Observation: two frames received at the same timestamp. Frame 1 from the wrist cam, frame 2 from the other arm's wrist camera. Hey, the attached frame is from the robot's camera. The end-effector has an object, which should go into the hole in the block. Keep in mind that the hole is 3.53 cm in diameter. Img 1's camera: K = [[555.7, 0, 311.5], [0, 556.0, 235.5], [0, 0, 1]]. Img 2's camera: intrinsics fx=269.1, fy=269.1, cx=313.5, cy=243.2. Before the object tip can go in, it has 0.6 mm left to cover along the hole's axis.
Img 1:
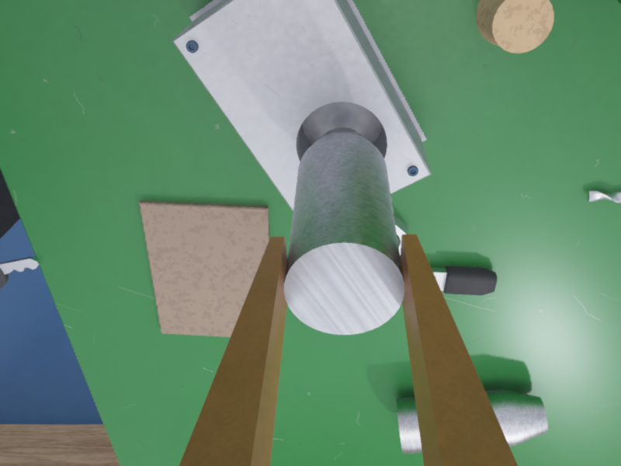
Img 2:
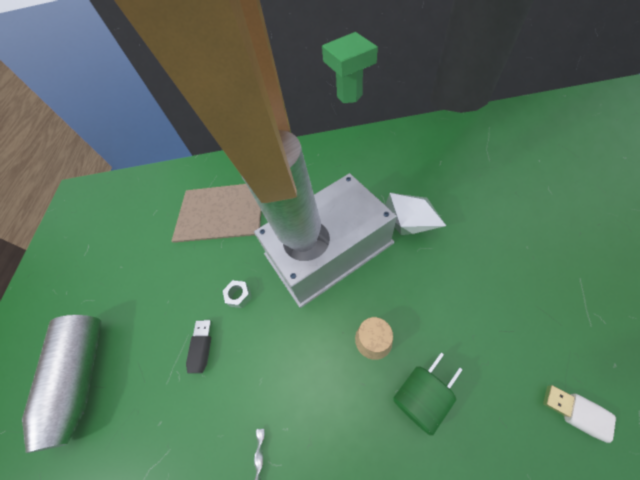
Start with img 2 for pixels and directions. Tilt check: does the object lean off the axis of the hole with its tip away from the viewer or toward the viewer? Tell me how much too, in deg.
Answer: 0 degrees
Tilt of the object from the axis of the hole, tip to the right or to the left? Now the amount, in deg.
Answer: Right, 3 degrees
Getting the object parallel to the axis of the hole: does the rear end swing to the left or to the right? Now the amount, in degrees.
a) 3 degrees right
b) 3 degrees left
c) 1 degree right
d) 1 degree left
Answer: a
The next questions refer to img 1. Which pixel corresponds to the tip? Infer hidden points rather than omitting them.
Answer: (342, 151)
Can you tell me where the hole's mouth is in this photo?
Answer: (341, 146)
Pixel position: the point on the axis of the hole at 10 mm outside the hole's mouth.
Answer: (341, 156)
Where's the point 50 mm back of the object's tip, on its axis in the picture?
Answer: (343, 222)
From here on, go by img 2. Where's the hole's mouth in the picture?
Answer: (306, 239)
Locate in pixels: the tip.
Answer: (303, 239)
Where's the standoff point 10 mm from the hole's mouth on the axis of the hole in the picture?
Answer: (303, 232)
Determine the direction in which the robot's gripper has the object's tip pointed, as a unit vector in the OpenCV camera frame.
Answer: [0.17, 0.48, 0.86]
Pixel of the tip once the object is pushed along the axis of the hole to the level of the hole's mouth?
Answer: (303, 240)
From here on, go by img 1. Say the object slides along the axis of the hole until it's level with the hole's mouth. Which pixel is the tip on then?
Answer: (342, 150)
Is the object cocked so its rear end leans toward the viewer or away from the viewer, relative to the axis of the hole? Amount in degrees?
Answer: Away, 3 degrees
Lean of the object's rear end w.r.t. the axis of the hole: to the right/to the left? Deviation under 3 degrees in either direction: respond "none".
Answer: none
